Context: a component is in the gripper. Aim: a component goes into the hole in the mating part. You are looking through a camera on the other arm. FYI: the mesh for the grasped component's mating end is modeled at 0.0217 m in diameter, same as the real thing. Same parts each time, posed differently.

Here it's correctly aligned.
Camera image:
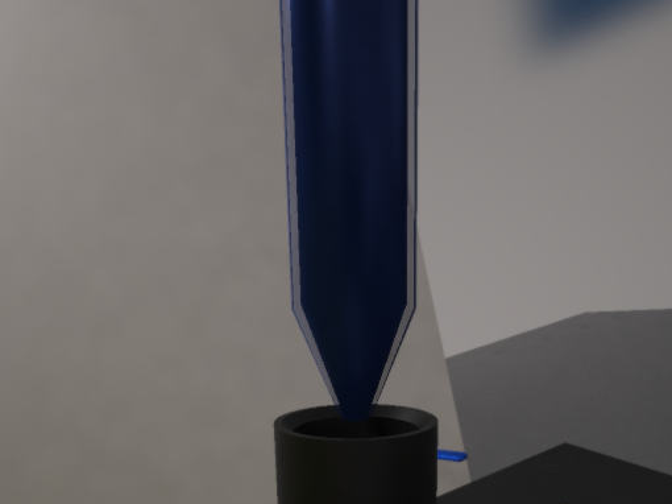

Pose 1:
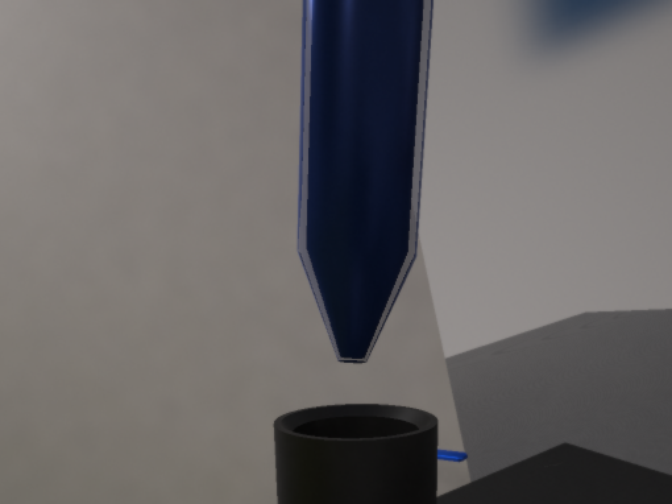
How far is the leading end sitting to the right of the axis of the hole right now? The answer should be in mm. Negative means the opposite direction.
0
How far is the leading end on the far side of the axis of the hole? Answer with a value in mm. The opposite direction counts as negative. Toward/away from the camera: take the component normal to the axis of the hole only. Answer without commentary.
5

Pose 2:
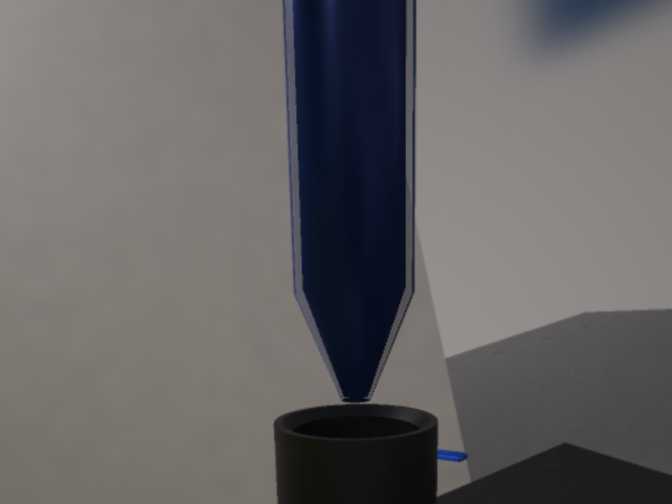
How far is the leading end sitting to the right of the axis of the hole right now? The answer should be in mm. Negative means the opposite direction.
0
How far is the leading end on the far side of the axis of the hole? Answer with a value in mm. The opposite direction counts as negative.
3

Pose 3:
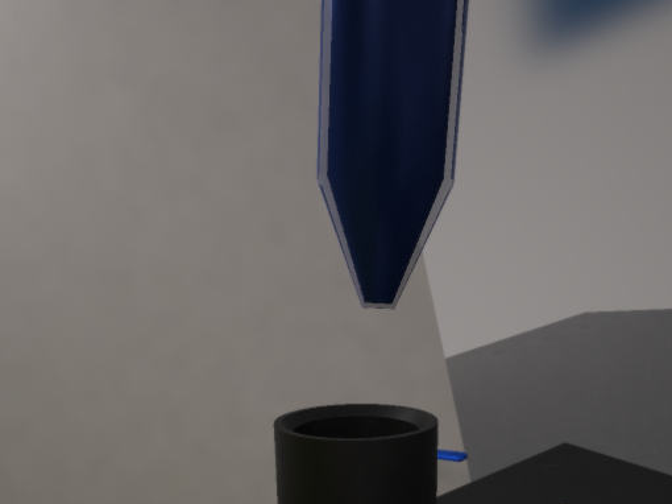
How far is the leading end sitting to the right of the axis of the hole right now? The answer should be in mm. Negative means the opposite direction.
4
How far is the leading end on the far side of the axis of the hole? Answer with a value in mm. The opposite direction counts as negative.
-3

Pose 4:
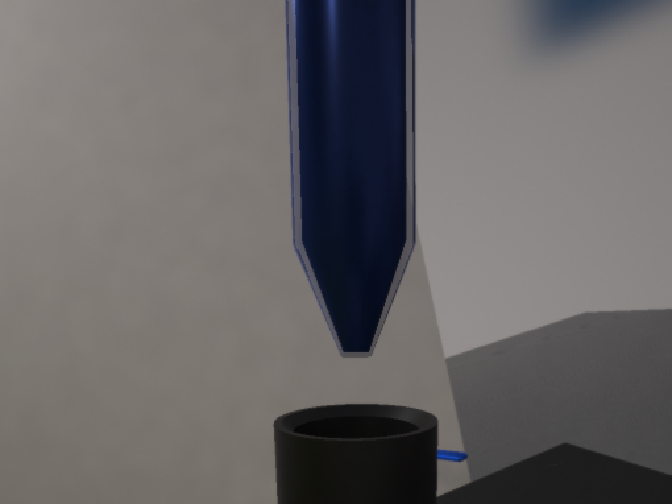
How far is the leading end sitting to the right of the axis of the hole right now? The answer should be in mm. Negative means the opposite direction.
0
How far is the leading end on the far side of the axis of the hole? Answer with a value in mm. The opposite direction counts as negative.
2

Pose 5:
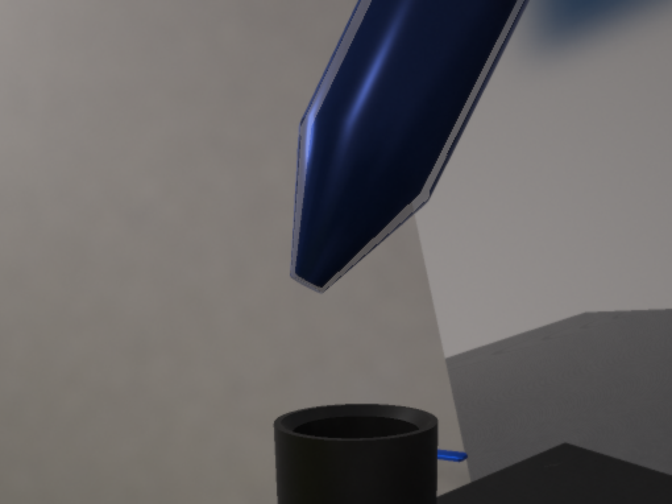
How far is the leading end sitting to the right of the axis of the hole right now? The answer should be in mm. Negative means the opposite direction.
-8
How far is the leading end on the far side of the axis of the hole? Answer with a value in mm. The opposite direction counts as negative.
-9

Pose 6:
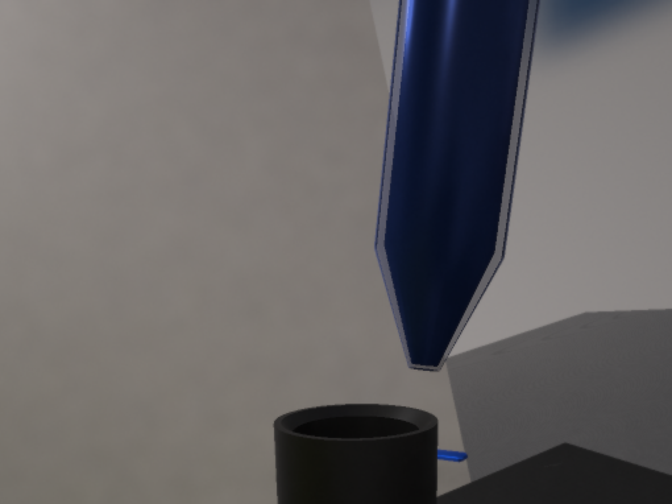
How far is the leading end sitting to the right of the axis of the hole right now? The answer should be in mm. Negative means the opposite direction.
12
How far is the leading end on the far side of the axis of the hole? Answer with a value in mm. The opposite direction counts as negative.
-1

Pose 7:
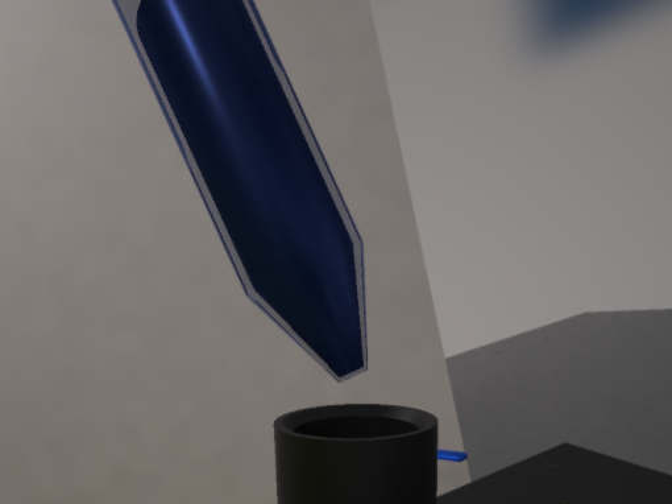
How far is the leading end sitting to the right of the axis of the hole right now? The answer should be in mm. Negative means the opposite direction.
0
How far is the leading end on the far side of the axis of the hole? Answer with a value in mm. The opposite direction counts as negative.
-4
